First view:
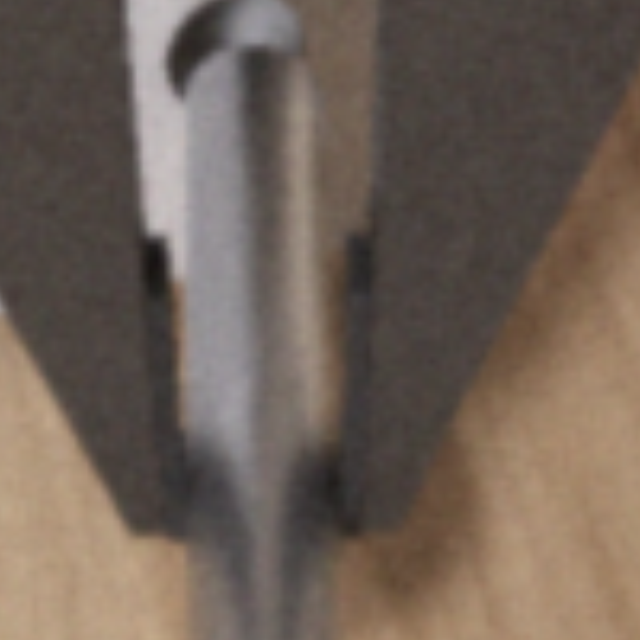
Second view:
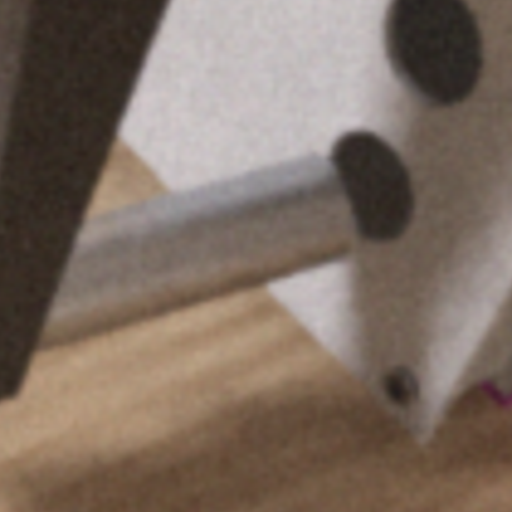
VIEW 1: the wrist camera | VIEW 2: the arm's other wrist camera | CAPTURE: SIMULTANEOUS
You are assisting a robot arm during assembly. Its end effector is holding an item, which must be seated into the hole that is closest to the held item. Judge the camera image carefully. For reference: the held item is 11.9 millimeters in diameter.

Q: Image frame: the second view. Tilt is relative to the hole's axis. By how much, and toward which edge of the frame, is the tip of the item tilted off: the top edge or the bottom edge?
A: 8° toward the bottom edge

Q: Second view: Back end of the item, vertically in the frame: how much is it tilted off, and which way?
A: 8°, up

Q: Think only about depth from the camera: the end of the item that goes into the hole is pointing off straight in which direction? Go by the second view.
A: Toward the camera

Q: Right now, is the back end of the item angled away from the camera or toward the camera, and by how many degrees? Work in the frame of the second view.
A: Away from the camera, 14 degrees

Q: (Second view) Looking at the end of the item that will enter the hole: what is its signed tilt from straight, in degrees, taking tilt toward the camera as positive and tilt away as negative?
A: 14°
